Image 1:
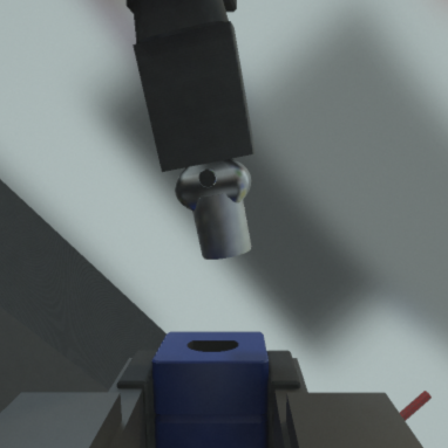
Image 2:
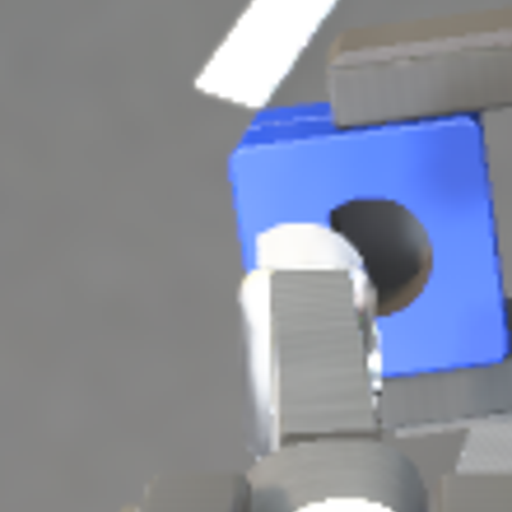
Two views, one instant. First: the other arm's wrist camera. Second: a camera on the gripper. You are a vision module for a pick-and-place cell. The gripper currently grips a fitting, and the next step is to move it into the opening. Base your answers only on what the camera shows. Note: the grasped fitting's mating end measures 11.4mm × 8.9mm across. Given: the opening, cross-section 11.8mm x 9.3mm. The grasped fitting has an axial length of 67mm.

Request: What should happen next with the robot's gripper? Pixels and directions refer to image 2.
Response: Swing the fitting's tail end 7 deg left and 10 deg toward the top of the picture, pivoting on its tip. Roll it 8 deg counterclockwise, as seen from its tail end. Shift the fitting 5.3 mm right and 2.5 mm toward the bottom of the picture. Then guide it straight in.
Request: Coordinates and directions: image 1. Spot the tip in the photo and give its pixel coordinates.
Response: (227, 253)
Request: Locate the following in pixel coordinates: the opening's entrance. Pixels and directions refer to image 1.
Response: (212, 344)
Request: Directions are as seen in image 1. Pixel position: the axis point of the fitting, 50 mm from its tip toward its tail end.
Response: (178, 6)
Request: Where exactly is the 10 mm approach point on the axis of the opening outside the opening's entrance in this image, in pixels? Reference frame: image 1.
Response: (212, 301)
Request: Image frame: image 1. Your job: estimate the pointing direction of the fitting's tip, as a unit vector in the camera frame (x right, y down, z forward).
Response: [0.19, 0.94, 0.30]
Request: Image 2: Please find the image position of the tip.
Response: (298, 283)
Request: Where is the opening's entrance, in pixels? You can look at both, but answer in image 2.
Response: (371, 257)
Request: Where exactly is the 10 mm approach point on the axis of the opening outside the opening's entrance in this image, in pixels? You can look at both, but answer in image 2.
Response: (367, 283)
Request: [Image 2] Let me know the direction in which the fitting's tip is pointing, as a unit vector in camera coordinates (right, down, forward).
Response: [-0.13, -0.41, 0.91]
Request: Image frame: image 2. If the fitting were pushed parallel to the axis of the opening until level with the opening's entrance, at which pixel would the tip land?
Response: (314, 231)
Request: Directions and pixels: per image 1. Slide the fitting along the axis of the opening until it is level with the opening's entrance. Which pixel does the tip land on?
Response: (227, 338)
